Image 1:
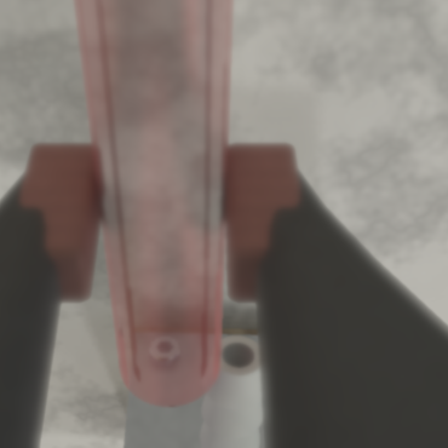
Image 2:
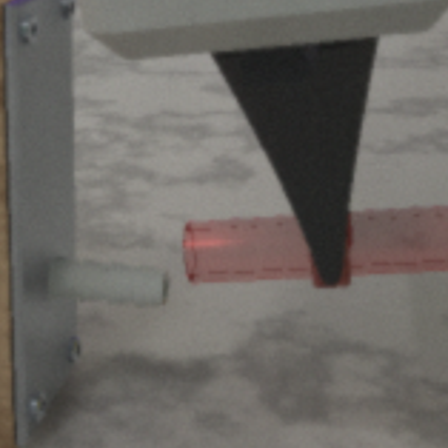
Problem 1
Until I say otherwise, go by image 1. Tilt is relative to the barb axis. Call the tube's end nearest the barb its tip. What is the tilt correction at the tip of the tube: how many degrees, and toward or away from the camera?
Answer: 8.0° toward the camera
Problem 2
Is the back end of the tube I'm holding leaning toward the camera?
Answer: Yes.
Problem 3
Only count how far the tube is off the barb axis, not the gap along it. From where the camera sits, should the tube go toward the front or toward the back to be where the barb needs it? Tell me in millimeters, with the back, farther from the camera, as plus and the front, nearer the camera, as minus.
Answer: +4.7 mm
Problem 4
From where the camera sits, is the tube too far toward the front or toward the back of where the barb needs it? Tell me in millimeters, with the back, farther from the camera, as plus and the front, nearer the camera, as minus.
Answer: -4.7 mm
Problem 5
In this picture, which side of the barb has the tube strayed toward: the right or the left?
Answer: It has strayed toward the left.
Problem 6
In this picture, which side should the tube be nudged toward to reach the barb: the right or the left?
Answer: It should be nudged toward the right.
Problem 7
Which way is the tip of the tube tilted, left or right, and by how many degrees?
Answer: Right, 1.8 degrees
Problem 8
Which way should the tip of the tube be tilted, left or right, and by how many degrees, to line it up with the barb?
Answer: Left, 1.8 degrees
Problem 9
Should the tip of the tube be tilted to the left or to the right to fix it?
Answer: The tip should be tilted to the left.
